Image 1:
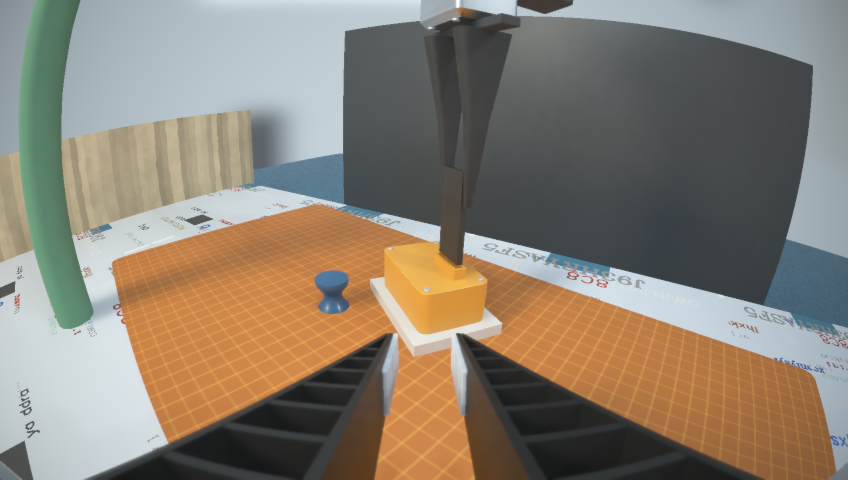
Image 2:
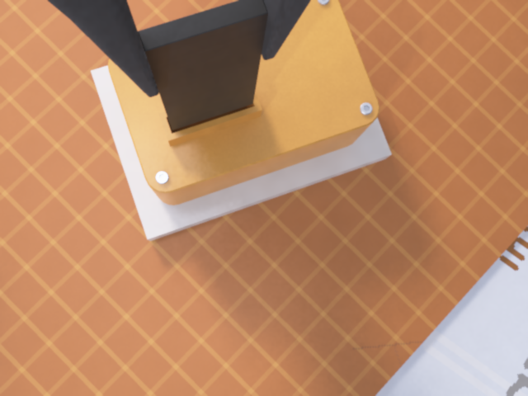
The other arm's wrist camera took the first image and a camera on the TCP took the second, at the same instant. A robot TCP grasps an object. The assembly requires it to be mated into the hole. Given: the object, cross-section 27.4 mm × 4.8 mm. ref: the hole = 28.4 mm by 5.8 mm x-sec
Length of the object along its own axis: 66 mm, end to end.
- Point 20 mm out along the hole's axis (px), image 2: (209, 92)
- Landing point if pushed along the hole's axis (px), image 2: (210, 112)
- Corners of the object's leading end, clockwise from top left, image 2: (167, 116), (248, 90), (253, 103), (172, 130)
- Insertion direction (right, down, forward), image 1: [-0.04, 0.93, 0.36]

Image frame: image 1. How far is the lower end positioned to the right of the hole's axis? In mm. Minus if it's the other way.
0.1
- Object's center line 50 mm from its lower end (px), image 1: (454, 191)
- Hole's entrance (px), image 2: (210, 111)
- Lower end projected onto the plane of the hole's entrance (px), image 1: (450, 260)
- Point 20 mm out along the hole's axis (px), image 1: (451, 234)
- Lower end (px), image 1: (450, 257)
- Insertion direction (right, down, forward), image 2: [-0.07, 0.14, 0.99]
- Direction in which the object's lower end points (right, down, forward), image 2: [-0.07, 0.14, 0.99]
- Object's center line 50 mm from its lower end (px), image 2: (205, 50)
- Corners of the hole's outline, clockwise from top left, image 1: (437, 253), (444, 252), (462, 267), (455, 268)
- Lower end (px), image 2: (210, 110)
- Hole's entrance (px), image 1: (449, 260)
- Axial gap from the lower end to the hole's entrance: 1.9 mm

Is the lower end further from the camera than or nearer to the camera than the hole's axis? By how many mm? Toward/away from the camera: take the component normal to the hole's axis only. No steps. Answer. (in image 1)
0.0 mm
